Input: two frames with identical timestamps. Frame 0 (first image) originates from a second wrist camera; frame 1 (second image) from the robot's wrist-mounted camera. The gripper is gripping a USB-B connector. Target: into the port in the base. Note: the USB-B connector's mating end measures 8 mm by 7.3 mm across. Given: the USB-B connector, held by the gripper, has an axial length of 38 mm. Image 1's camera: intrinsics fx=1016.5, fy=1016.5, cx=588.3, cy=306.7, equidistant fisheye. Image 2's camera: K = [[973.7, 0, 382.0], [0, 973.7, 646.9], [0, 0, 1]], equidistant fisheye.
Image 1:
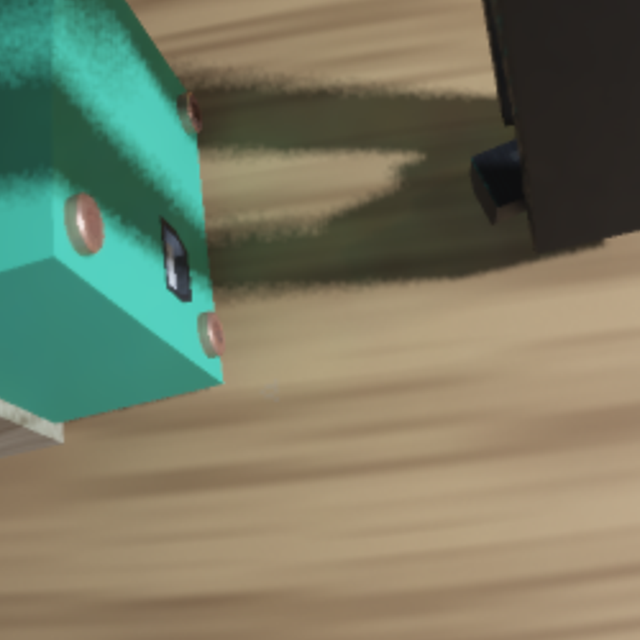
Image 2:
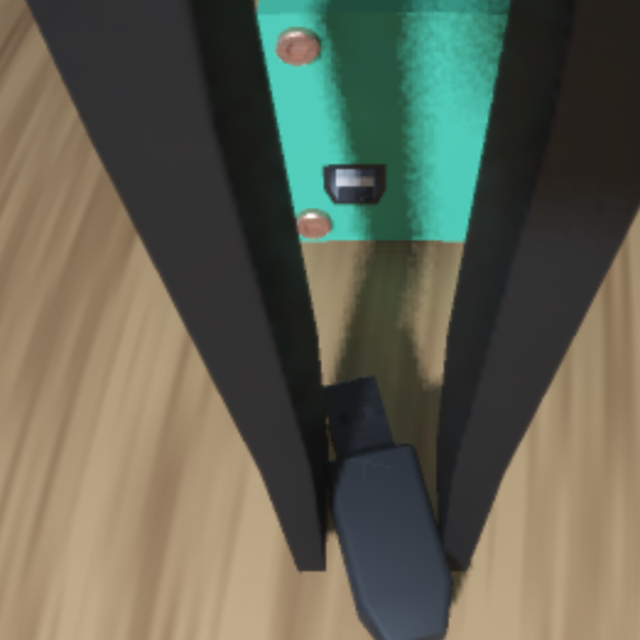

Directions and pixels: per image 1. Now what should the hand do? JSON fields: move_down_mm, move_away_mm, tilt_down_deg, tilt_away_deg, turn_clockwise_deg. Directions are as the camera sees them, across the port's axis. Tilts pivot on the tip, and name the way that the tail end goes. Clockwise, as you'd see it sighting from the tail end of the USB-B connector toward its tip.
{"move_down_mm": -0.9, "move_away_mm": -0.5, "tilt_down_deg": 10, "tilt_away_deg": -13, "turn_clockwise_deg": 0}
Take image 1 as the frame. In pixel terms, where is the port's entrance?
(176, 264)
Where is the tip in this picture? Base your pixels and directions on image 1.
(482, 195)
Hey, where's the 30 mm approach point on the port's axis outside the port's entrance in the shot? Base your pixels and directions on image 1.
(394, 209)
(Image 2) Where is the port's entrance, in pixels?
(355, 185)
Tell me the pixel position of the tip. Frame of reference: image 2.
(347, 391)
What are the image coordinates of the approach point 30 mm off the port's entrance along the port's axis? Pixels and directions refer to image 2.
(352, 324)
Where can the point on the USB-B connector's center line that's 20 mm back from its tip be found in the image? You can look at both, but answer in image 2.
(382, 517)
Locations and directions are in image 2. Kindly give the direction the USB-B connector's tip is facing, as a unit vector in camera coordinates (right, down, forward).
[-0.25, -0.95, 0.17]
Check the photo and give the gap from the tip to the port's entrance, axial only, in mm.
41.4
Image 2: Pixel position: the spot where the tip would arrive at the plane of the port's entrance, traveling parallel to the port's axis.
(351, 188)
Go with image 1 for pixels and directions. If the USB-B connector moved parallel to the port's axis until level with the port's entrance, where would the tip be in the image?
(179, 270)
